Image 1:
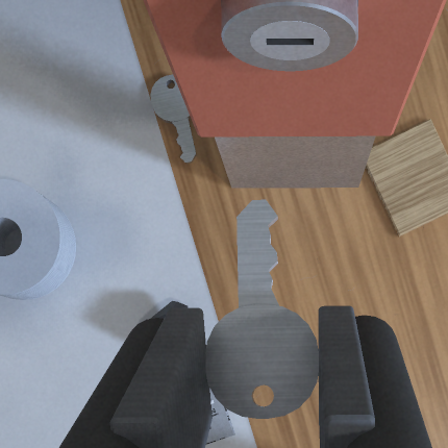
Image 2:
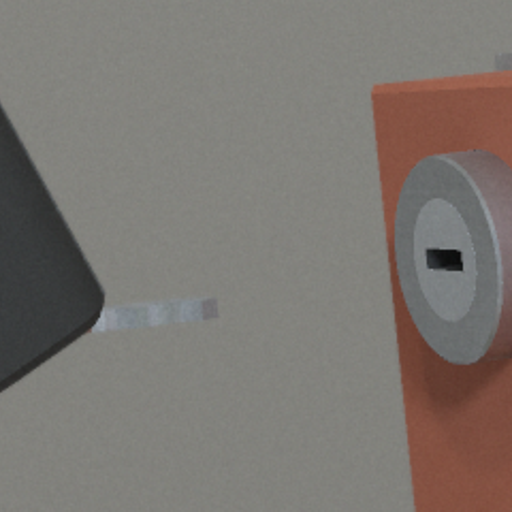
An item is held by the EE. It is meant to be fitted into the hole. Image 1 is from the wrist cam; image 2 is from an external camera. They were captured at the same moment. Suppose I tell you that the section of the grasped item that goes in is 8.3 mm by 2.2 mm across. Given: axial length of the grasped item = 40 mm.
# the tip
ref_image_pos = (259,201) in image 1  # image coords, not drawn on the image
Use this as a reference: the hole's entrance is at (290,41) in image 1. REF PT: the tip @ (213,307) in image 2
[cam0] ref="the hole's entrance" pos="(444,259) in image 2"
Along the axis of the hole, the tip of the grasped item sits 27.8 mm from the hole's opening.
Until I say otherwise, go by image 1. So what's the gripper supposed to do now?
Shift the item 6 mm right and 2 mm to the near side. Then push it straight in.
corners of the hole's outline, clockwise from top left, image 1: (266,38), (313,38), (313,44), (266,45)
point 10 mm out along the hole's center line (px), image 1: (290,98)
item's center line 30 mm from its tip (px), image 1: (262,365)
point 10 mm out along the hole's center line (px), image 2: (370,270)
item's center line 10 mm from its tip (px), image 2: (133,316)
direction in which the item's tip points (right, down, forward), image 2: [0.90, 0.00, 0.43]
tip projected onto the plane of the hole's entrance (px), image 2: (421,276)
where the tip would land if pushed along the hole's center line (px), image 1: (257,47)
